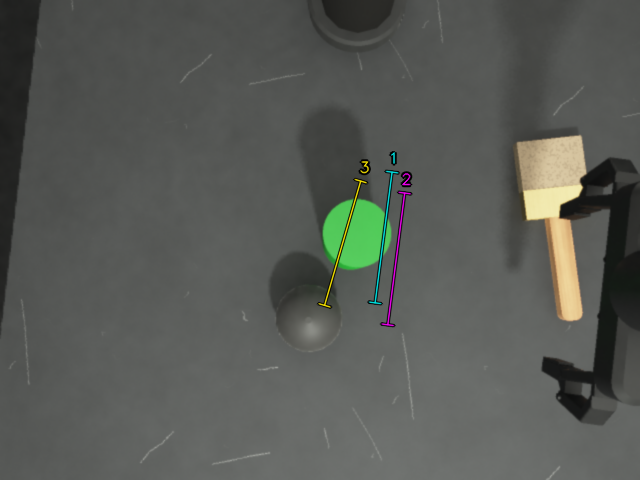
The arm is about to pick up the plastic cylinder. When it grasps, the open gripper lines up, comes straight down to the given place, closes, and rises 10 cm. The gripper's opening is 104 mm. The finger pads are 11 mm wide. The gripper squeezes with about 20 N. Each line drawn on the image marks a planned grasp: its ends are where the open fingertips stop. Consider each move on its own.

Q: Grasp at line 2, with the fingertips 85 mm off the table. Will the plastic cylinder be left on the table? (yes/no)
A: yes

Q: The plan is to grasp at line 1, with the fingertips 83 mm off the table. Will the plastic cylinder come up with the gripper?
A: No

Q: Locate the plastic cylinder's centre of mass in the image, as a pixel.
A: (353, 237)
